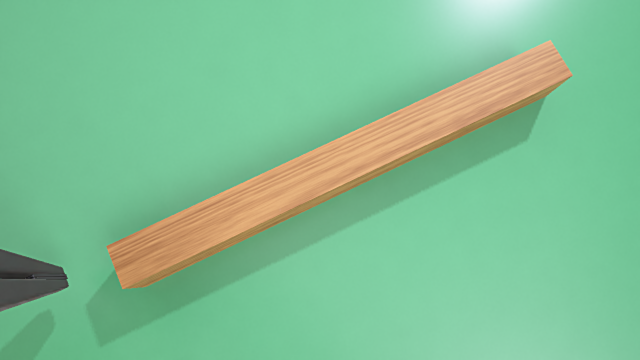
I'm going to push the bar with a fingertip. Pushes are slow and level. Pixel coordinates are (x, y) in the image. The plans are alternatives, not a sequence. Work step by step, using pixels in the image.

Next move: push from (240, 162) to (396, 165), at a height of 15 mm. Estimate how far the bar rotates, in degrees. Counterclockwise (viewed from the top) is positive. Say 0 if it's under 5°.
Center of mass: (346, 164)
The line of the push goes through the center of mass.
That leaves almost no lever to turn it.
Answer: 0

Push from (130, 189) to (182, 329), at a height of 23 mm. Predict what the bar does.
Center of mass: (346, 164)
Looking along the push, its line passes 117 mm right of the center of mass.
Pushing on the right turns it counterclockwise.
Answer: It slides, and turns counterclockwise by about 20° (seen from above).

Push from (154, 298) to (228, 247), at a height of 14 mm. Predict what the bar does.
Center of mass: (346, 164)
The line of the push goes through the center of mass.
That leaves almost no lever to turn it.
Answer: It slides along with almost no turn.

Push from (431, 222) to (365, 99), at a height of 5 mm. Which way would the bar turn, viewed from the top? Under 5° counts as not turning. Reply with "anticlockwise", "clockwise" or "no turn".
Center of mass: (346, 164)
Looking along the push, its line passes 31 mm right of the center of mass.
Pushing on the right turns it counterclockwise.
Answer: anticlockwise

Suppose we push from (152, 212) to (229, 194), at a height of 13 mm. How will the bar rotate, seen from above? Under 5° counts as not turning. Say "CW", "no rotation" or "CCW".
Center of mass: (346, 164)
The line of the push goes through the center of mass.
That leaves almost no lever to turn it.
Answer: no rotation
